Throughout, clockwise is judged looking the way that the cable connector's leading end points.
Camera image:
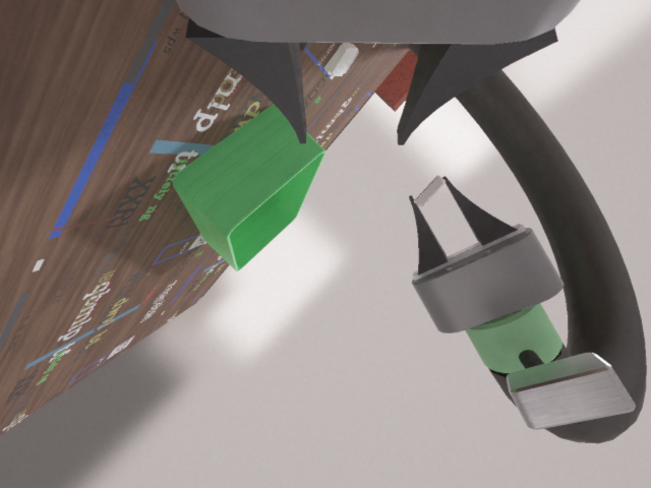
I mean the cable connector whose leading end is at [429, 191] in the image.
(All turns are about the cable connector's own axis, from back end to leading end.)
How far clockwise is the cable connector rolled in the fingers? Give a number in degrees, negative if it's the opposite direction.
19.4
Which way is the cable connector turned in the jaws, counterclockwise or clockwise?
Clockwise
